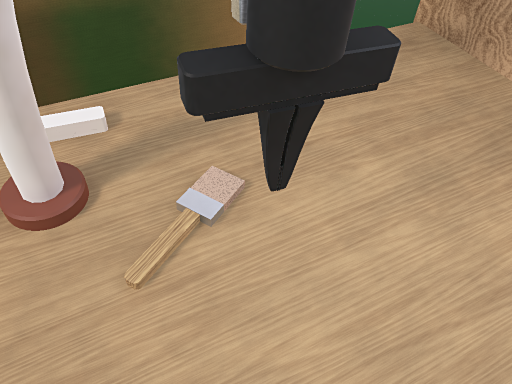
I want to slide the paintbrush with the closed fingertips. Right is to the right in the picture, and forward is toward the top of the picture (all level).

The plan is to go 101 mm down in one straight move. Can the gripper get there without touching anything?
Yes
